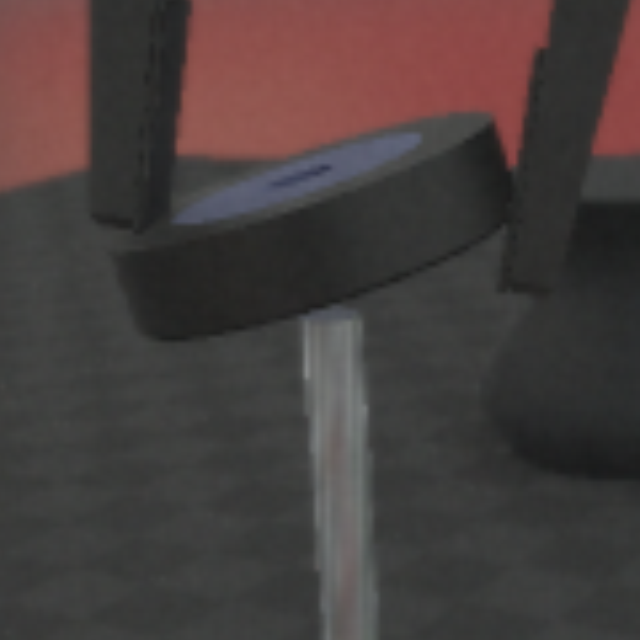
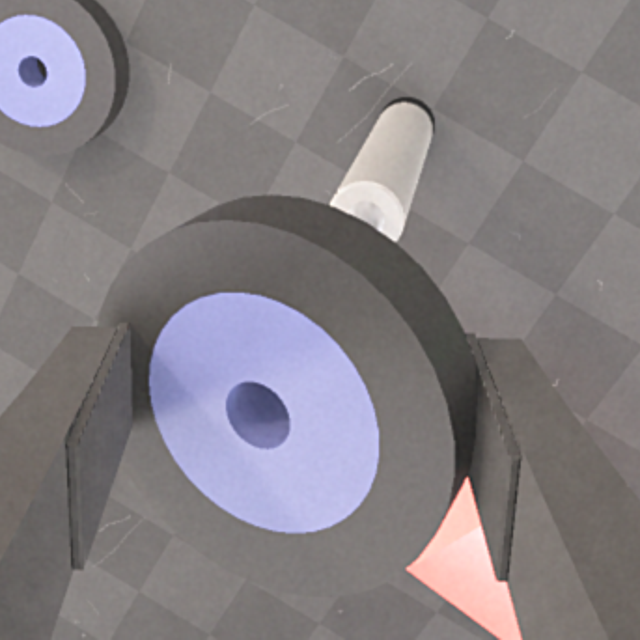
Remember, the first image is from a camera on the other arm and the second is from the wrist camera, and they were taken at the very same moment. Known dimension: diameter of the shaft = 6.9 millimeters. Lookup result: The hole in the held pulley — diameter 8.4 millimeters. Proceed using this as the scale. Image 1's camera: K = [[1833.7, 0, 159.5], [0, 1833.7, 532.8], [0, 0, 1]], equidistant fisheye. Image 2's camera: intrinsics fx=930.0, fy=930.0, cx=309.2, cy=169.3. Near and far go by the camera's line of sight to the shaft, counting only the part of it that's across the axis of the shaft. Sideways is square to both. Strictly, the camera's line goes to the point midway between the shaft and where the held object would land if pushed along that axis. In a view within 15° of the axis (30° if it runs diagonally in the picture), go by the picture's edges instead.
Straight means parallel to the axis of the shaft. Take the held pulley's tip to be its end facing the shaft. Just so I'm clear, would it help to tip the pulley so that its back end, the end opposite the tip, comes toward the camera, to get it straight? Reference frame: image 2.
Yes
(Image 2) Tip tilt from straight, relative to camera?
6° toward the camera.
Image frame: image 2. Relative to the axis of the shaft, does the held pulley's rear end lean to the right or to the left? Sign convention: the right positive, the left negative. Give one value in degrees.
-14
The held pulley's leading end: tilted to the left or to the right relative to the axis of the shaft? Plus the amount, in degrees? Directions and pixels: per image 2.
14° right
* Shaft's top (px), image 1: (330, 315)
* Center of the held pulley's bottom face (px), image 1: (328, 266)
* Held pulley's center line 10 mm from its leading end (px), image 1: (299, 183)
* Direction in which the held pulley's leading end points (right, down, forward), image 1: [0.34, 0.90, 0.28]
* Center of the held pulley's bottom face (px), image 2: (300, 373)
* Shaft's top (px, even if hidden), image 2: (308, 349)
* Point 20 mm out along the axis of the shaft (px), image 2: (271, 433)
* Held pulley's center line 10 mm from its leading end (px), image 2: (260, 412)
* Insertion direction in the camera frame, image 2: [0.20, -0.27, 0.94]
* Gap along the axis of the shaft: 6 mm
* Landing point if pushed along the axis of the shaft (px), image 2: (309, 351)
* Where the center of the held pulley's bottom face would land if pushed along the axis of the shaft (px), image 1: (331, 315)
